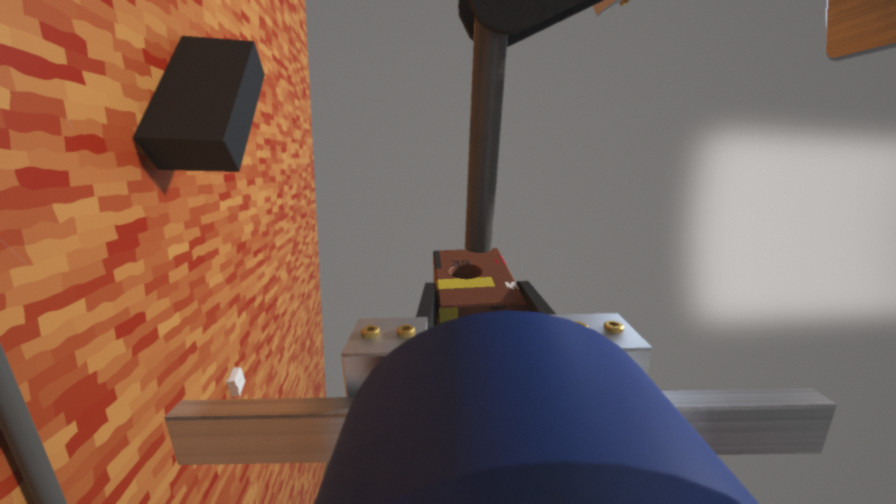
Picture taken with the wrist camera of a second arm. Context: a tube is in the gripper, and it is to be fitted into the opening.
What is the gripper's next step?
Shift the tube 4.2 mm to the left and 2.7 mm away from the viewer. Then slide it straight in.

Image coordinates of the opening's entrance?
(465, 271)

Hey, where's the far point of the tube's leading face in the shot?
(478, 242)

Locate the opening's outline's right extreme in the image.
(482, 271)

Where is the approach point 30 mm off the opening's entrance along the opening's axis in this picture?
(466, 191)

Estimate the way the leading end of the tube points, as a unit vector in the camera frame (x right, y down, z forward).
[-0.02, 0.92, 0.40]

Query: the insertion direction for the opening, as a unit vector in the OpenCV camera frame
[0.01, 0.92, 0.40]
